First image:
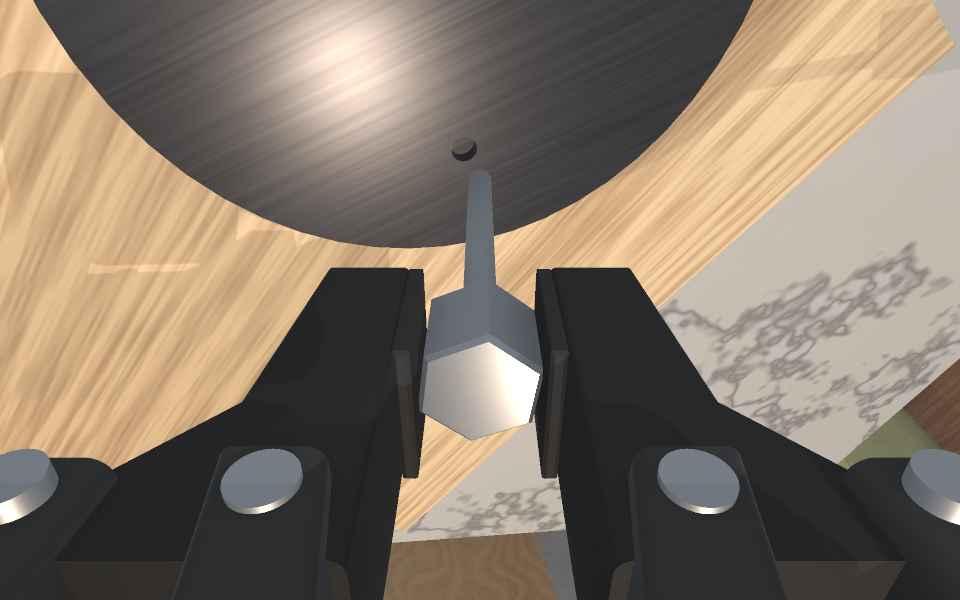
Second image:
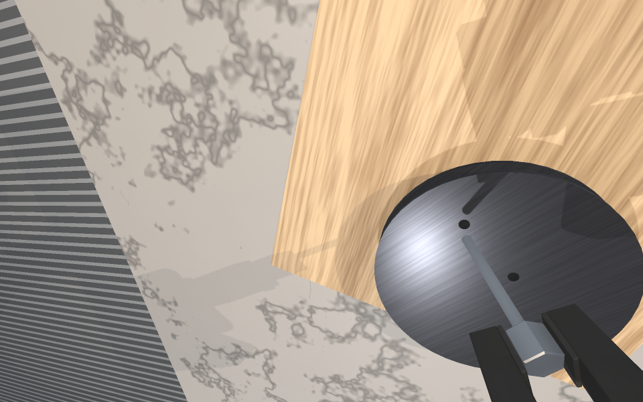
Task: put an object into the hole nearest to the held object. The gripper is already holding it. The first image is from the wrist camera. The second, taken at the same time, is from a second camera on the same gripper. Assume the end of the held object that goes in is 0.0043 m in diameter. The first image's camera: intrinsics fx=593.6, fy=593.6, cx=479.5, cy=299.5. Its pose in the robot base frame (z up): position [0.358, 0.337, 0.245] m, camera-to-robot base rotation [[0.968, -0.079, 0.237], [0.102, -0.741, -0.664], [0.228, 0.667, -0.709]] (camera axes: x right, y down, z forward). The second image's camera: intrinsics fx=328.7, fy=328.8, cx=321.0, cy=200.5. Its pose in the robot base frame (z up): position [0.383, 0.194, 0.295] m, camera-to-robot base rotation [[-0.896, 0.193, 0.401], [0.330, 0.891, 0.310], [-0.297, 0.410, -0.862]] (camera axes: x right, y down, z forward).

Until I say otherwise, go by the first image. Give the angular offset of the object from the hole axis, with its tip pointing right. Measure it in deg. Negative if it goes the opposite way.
8
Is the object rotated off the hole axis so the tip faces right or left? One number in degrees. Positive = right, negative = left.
8
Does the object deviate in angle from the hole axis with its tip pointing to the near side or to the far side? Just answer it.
Far side
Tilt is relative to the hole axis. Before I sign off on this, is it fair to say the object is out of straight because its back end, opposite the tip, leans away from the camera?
No
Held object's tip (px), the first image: [479, 180]
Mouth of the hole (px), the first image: [464, 149]
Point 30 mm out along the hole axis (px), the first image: [501, 235]
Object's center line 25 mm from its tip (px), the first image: [479, 235]
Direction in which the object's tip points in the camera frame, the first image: [0.00, -0.51, 0.86]
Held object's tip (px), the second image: [466, 238]
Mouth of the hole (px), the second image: [464, 224]
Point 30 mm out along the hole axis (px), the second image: [469, 258]
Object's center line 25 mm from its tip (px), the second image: [489, 277]
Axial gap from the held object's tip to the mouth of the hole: 13 mm
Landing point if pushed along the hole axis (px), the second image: [464, 225]
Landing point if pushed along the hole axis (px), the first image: [465, 147]
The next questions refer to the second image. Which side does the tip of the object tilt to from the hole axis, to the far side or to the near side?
Near side
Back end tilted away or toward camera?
away
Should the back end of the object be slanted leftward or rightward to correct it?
It should be slanted leftward.
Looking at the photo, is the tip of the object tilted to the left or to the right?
To the left.
